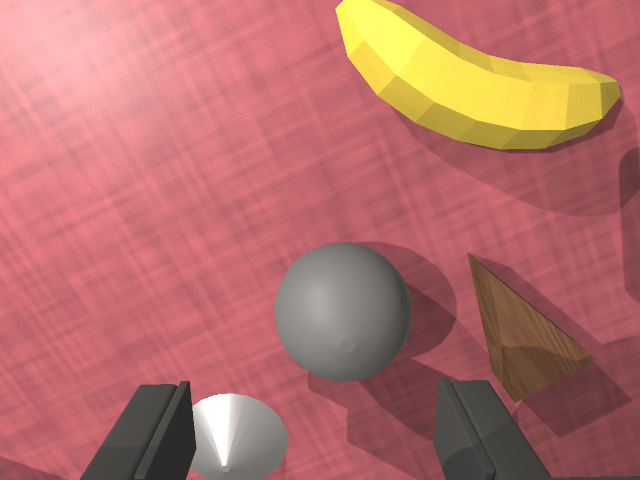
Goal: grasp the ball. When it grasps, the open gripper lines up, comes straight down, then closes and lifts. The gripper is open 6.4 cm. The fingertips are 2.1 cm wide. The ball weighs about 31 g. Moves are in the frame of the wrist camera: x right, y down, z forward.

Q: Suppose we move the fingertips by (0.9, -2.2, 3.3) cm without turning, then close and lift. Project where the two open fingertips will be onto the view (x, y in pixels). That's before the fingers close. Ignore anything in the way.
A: (249, 310) and (437, 308)

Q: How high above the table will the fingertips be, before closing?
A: 2.4 cm

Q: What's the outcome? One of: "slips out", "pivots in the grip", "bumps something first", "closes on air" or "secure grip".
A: secure grip
